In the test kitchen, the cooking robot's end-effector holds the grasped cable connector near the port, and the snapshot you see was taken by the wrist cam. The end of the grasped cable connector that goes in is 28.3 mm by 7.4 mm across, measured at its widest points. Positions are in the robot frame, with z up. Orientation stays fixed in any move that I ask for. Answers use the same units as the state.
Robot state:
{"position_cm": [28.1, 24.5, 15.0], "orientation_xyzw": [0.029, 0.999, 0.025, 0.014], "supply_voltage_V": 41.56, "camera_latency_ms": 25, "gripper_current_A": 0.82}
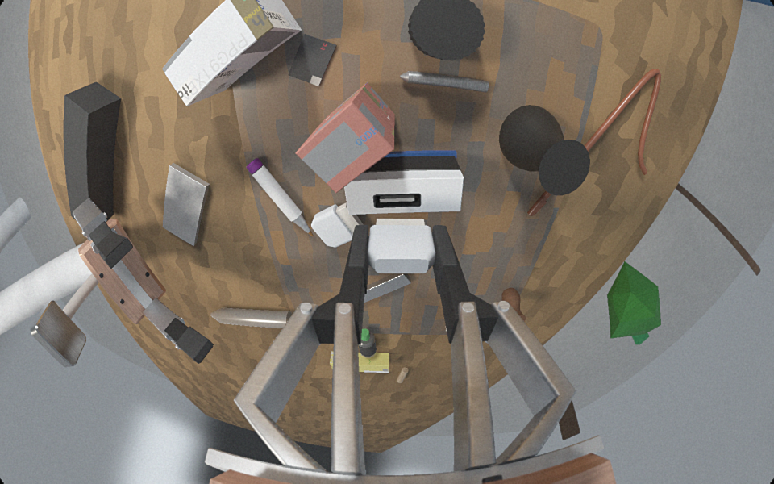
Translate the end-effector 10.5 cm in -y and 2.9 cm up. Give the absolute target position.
[28.1, 14.0, 17.9]
